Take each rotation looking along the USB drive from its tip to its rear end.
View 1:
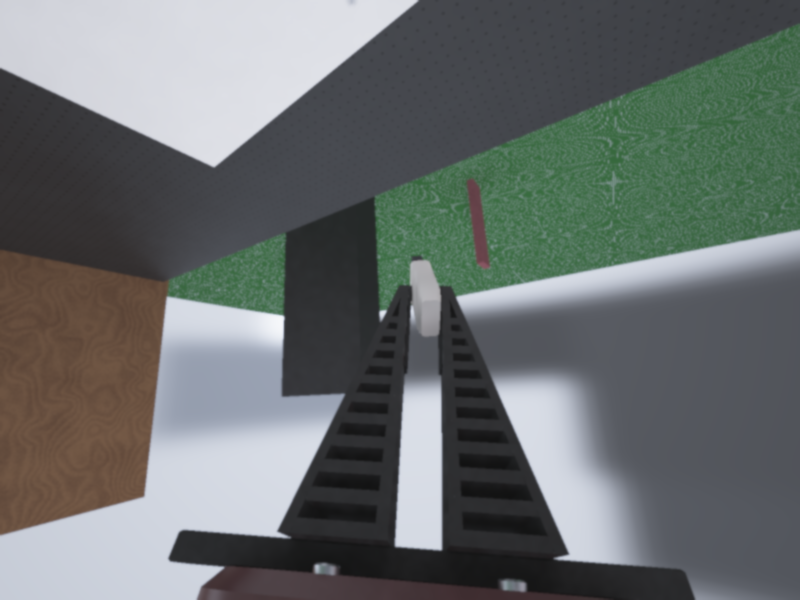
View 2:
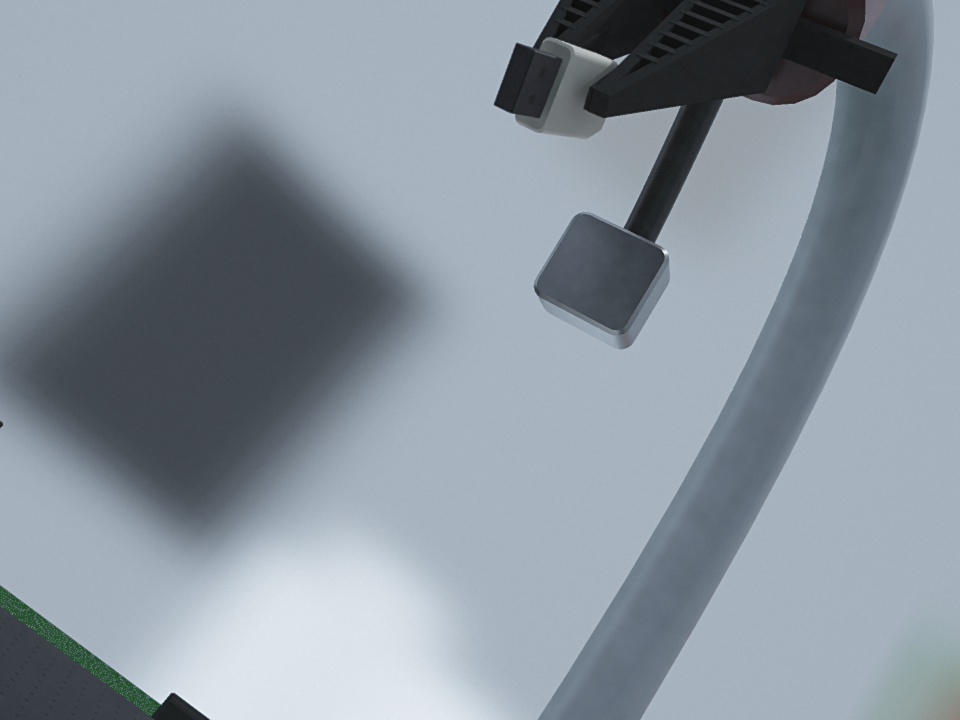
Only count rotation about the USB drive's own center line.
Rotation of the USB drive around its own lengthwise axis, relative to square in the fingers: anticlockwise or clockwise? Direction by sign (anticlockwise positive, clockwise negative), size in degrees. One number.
0
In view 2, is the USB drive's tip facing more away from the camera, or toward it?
Toward
